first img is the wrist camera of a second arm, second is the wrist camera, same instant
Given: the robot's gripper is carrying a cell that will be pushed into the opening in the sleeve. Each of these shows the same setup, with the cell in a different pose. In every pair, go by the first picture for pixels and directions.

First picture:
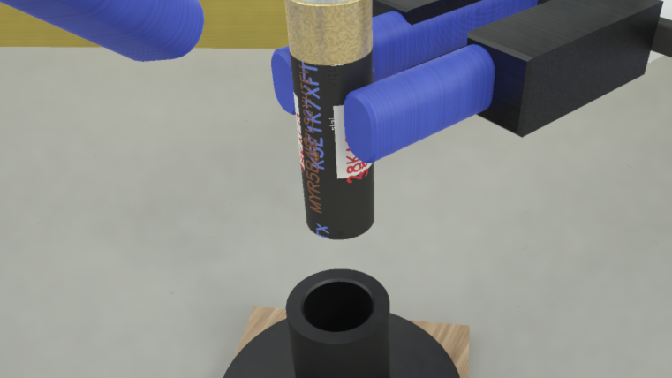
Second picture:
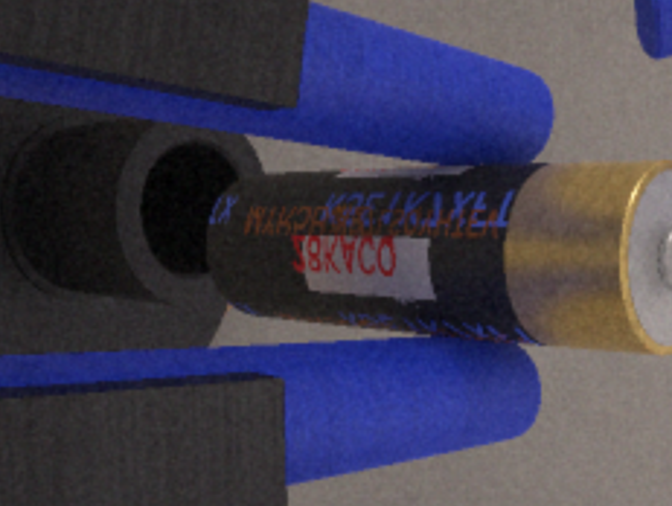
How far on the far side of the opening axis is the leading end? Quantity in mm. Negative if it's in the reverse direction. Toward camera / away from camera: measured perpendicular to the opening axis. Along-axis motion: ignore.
8.5
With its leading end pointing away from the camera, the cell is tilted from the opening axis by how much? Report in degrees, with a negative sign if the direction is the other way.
0
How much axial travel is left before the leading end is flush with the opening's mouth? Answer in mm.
28.3 mm

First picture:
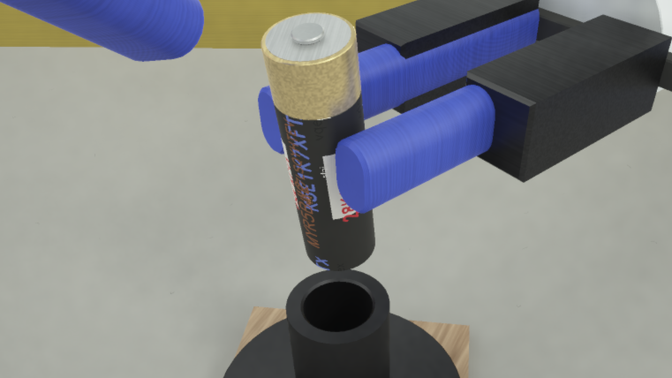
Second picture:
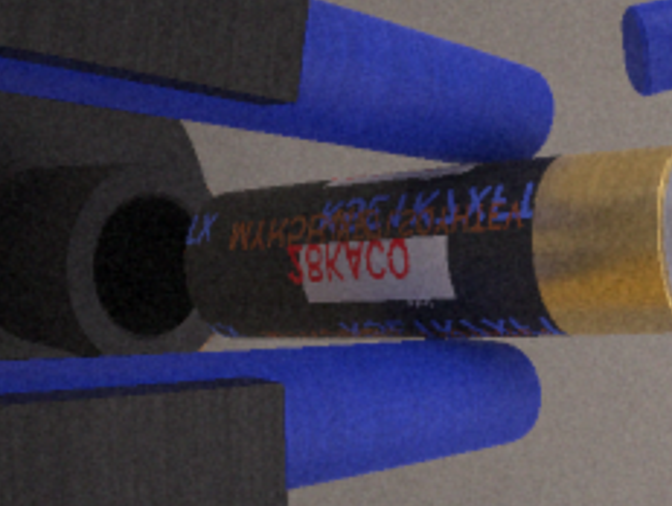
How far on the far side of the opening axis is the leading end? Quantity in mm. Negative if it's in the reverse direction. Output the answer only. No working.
-0.3
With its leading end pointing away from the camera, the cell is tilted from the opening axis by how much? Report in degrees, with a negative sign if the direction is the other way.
9
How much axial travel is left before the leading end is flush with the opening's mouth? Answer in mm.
25.5 mm

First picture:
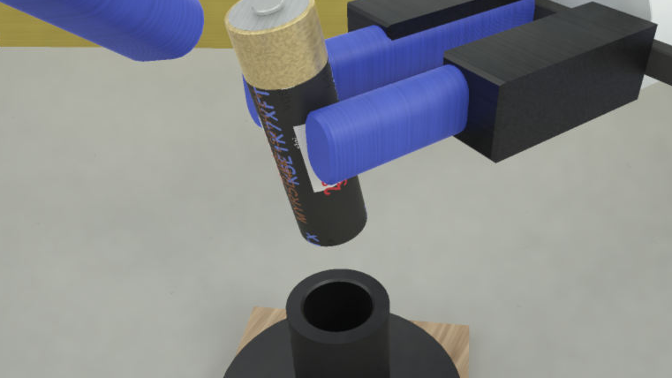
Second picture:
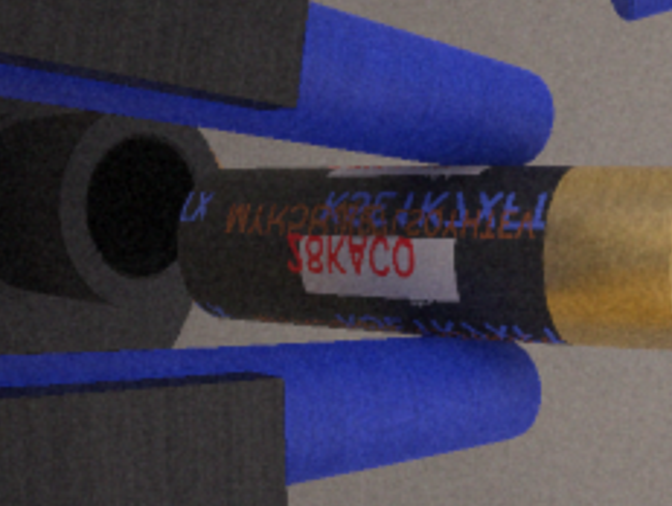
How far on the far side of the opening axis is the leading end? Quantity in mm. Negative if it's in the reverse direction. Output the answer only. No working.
6.2
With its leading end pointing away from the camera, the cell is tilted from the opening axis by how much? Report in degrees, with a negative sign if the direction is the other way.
6
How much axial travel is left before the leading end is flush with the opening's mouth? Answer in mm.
29.2 mm

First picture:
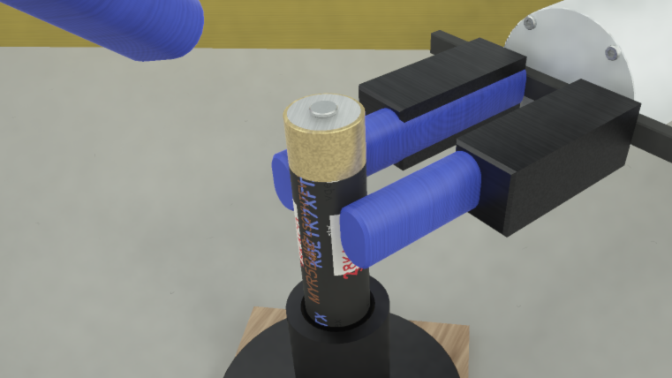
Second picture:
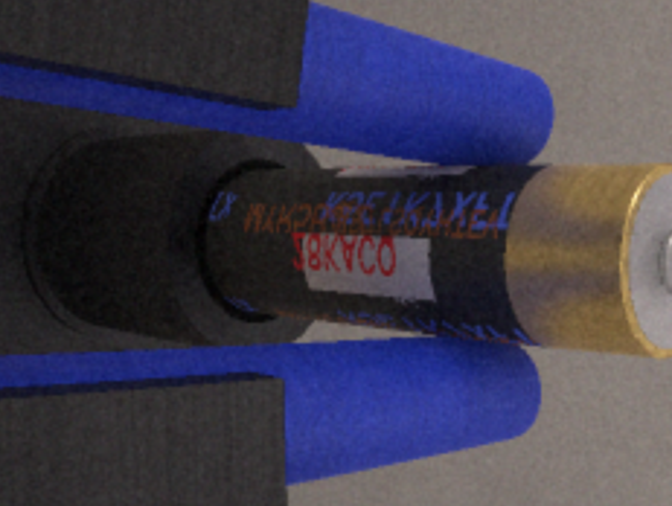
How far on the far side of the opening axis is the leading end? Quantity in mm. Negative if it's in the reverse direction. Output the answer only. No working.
0.0
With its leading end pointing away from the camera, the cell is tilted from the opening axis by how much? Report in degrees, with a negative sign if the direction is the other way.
0
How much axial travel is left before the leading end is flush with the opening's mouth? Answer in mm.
0.1 mm

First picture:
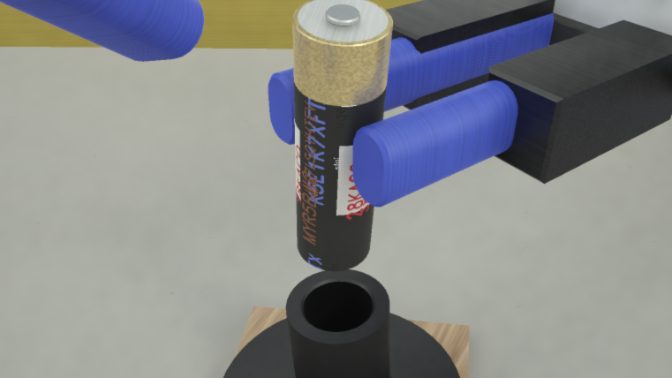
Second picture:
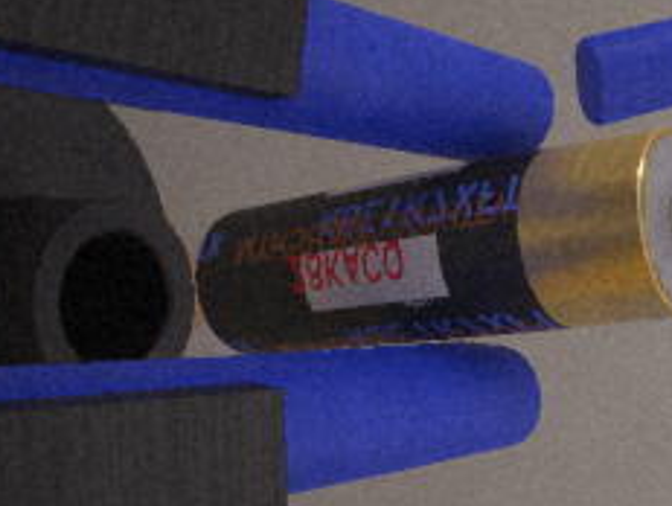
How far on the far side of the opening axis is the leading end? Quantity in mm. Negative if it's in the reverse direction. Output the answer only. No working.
-6.1
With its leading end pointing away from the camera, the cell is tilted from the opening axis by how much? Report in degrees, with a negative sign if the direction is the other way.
7
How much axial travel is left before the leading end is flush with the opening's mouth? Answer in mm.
30.7 mm
